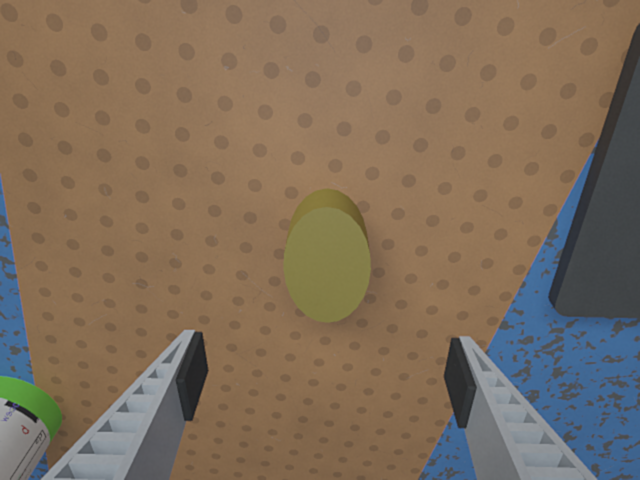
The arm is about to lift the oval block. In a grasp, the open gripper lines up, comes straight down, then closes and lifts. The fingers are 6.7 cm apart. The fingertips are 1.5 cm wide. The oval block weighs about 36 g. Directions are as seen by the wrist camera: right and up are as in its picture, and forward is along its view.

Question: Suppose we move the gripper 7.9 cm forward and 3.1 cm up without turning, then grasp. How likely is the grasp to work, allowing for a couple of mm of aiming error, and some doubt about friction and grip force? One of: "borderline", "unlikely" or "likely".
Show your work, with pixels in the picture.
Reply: Open fingertips: (251, 239) and (398, 242)
Their height above the table: 1.6 cm
Way in: clear.
The fingers overlap it by 0.4 cm from their tips.
Width at the pads: 3.8 cm
Once gripped, the pads press on it about 5° from head-on.
Weight: about 36 g
Center of mass: (327, 257), 1.3 cm horizontally from the middle of where it's gripped
The pads can hold that.
Answer: likely
